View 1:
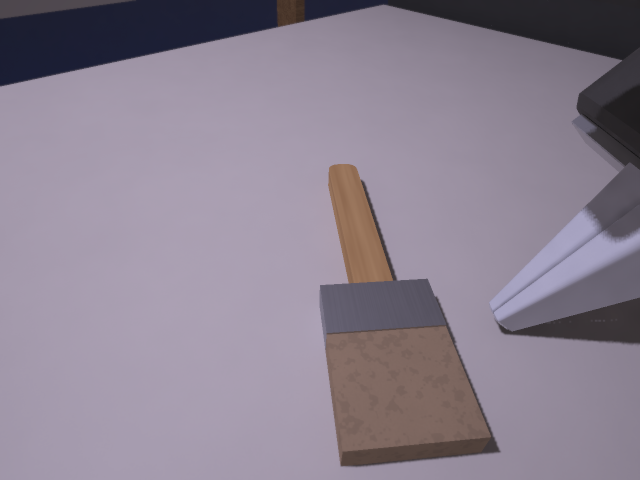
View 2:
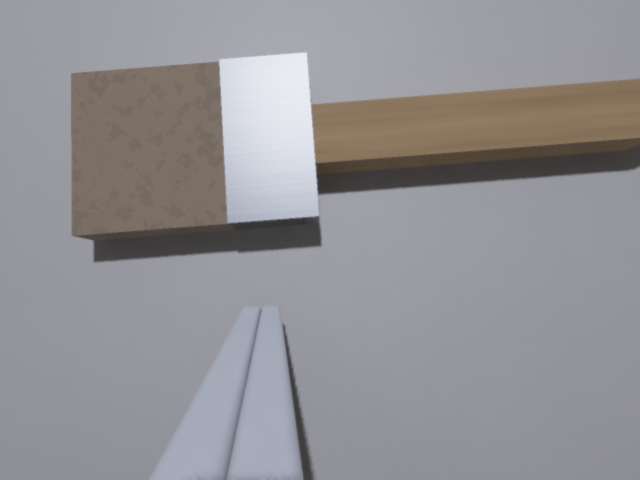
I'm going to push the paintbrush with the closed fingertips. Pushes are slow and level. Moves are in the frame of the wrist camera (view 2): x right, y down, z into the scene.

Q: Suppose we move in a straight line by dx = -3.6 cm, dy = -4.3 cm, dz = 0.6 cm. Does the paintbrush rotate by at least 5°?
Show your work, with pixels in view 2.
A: The push goes from (263, 319) to (149, 175).
In view 2, it goes mostly up.
The center of mass is at (306, 141).
The push's line passes left of the center of mass.
Pushing up, left of the center of mass, turns it clockwise.
Answer: Yes
